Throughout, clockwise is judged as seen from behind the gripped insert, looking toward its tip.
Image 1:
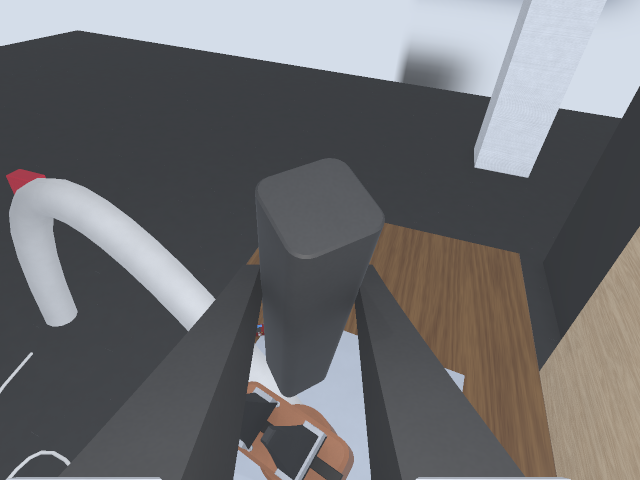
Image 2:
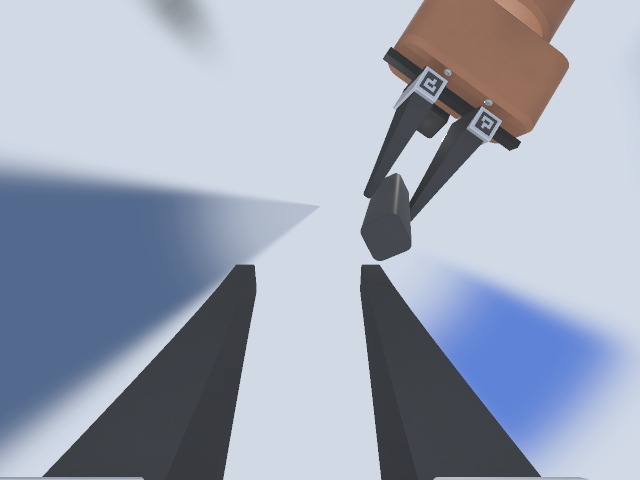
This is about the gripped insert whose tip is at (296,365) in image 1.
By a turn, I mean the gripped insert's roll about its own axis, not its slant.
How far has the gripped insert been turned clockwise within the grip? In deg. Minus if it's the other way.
-28
